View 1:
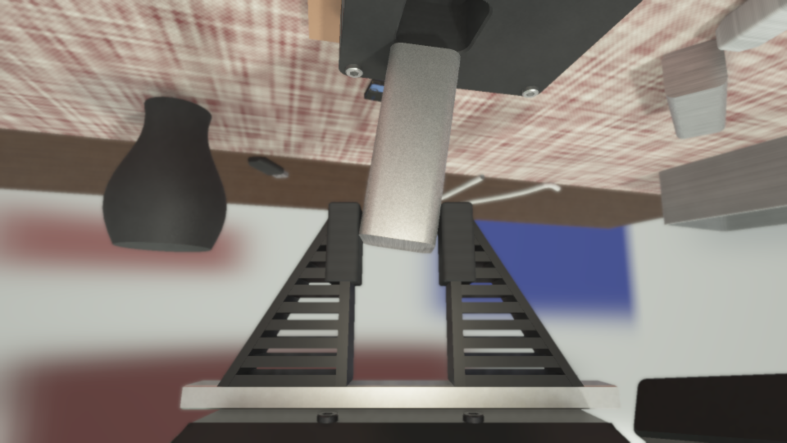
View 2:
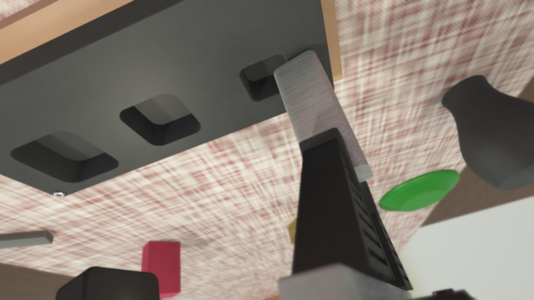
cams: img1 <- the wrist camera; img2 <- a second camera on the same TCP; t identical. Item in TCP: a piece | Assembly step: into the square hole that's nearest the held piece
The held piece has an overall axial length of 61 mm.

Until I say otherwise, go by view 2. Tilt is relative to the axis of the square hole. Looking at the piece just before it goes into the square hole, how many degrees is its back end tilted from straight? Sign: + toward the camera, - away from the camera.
-8°

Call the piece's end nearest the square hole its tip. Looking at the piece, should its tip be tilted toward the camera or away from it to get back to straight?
away

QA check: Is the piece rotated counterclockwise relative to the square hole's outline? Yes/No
Yes

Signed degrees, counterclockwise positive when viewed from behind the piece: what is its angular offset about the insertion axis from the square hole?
+12

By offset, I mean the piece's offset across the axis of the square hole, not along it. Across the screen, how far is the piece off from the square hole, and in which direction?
16 mm to the right

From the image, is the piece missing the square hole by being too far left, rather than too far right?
No

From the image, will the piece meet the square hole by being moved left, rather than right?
Yes
